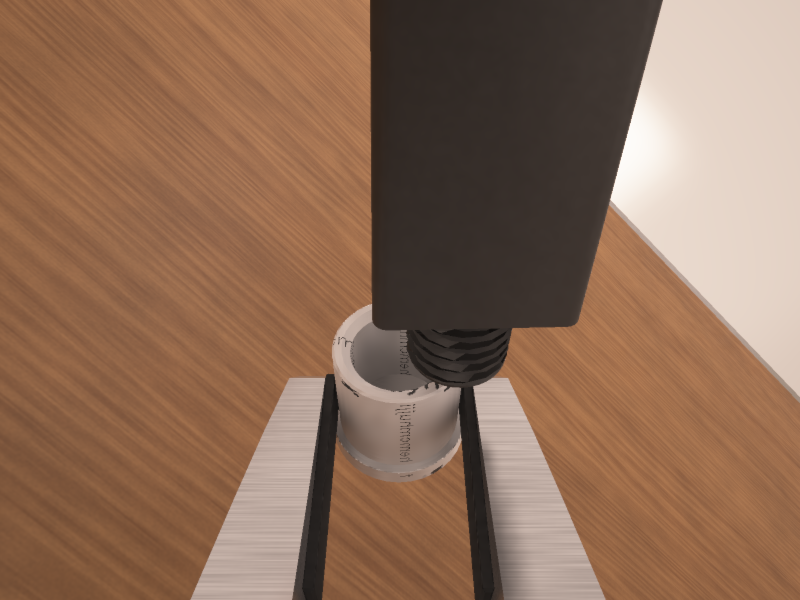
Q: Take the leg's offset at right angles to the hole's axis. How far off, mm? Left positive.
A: -9.5 mm
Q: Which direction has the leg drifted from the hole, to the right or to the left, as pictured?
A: It has drifted to the right.
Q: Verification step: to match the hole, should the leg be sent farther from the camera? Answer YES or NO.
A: YES
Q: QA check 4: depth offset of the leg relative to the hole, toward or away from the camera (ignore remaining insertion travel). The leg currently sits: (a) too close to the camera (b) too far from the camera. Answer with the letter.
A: a
